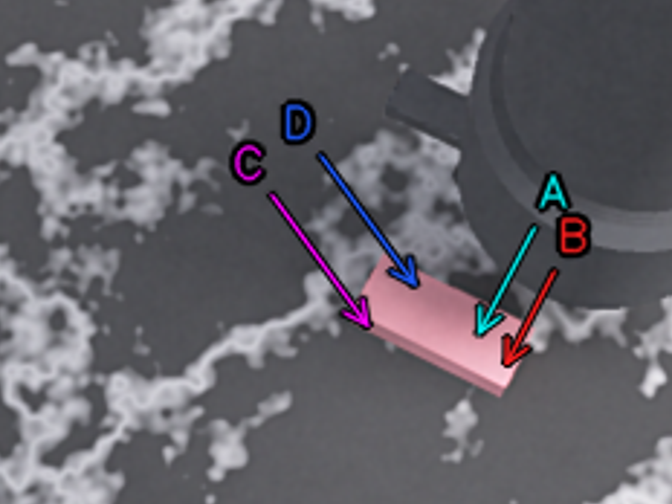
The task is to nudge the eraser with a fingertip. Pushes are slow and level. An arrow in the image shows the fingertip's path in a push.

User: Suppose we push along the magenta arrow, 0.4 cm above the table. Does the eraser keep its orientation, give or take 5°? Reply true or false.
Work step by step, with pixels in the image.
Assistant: The push goes from (271, 194) to (366, 324).
In the image, it goes mostly down.
The center of mass is at (442, 325).
The push's line passes left of the center of mass.
Pushing down, left of the center of mass, turns it counterclockwise.
Answer: false
